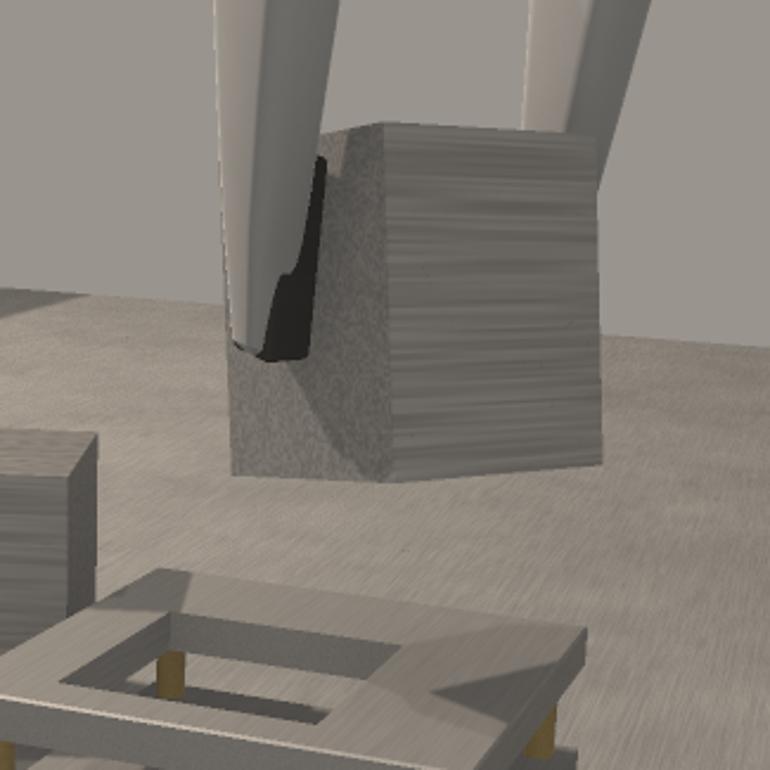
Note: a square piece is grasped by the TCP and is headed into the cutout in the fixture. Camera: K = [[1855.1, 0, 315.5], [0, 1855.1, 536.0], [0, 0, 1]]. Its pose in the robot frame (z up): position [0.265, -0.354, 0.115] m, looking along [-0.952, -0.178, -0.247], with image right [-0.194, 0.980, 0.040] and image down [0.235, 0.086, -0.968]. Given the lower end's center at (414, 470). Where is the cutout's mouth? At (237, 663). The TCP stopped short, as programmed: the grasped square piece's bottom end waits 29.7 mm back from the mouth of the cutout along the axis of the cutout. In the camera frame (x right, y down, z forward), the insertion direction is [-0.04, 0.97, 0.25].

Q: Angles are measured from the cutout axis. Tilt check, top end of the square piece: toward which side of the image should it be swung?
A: Right
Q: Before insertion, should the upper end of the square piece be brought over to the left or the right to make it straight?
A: right
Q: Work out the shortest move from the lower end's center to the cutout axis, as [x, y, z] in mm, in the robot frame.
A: [8.1, -24.0, 0.0]
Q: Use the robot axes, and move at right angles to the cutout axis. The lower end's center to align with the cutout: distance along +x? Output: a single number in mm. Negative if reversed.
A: 8.1
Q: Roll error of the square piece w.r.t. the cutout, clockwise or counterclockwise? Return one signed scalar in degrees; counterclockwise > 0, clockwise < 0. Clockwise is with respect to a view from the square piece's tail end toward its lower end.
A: -34
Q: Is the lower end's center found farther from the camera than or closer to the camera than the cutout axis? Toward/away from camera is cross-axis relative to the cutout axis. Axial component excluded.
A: Farther
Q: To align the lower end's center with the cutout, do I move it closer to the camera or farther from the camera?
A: Closer
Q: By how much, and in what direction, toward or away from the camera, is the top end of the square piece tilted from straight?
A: 9° away from the camera
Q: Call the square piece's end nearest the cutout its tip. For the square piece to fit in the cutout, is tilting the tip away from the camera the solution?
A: Yes
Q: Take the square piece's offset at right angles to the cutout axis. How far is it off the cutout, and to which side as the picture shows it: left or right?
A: 25.0 mm to the right
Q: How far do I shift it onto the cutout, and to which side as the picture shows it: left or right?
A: 25.0 mm to the left
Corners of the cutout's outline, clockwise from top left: (56, 682), (170, 611), (403, 645), (316, 725)
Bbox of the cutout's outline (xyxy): [56, 611, 403, 725]
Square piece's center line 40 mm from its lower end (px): (405, 195)
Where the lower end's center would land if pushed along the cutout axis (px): (404, 662)
